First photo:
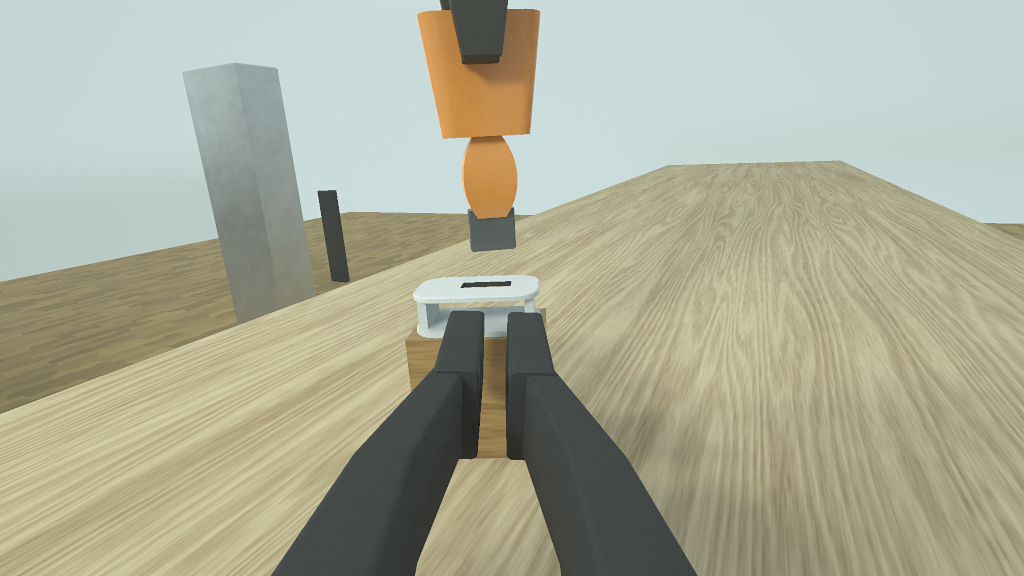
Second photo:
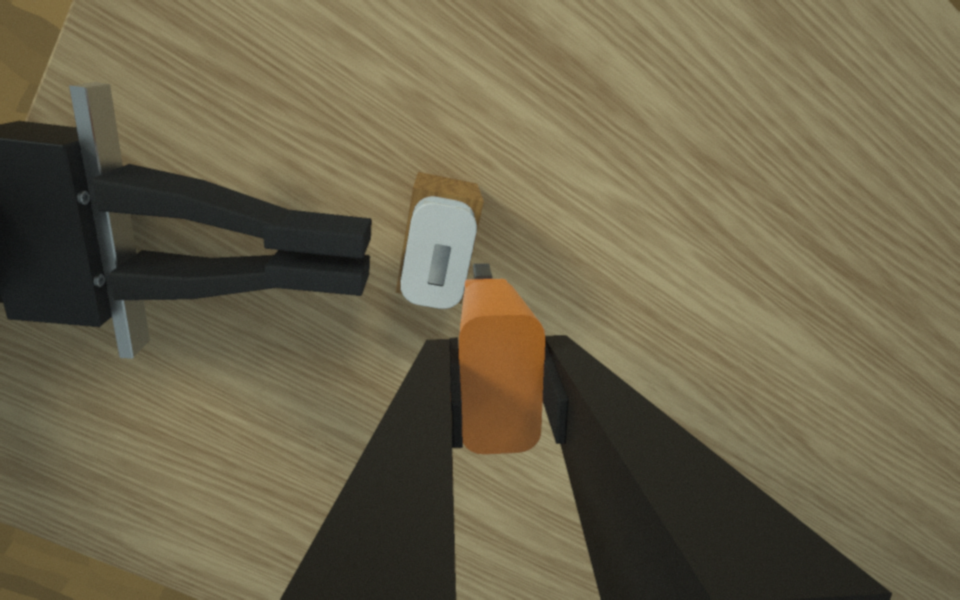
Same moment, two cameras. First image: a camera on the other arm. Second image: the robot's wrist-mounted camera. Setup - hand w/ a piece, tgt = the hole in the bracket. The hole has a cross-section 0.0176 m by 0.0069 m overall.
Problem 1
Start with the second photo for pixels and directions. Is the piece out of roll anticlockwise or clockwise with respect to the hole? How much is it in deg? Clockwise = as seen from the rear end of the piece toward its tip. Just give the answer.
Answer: 12 deg anticlockwise
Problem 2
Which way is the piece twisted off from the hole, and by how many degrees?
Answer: Counterclockwise, 12°
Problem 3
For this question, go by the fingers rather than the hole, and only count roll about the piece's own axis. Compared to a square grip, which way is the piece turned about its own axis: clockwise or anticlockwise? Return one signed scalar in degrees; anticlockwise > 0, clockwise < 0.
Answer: 0
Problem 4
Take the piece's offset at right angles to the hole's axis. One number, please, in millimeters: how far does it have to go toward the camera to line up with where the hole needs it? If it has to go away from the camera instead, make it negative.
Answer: +5.9 mm
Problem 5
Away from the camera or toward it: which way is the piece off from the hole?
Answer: away
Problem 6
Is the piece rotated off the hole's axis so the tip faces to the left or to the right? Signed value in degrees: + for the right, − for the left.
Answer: 0
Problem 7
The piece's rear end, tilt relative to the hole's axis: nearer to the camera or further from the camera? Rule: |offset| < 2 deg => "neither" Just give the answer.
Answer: neither
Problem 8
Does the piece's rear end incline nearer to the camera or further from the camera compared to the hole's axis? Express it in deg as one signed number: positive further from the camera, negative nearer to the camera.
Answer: 0
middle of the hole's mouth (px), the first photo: [486, 284]
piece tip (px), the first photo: [493, 248]
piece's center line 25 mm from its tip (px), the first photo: [488, 182]
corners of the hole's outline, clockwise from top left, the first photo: [463, 282], [511, 281], [510, 286], [460, 288]
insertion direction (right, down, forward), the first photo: [0.05, 0.96, 0.28]
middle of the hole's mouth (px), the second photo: [439, 265]
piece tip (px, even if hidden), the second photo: [481, 283]
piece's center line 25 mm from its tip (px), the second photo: [486, 307]
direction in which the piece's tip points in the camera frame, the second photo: [-0.06, -0.35, 0.94]
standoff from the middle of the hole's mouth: 9.2 mm
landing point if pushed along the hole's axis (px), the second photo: [479, 275]
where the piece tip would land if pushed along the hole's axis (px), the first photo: [494, 272]
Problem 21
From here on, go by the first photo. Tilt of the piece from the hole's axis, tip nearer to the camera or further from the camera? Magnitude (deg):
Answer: 0 deg
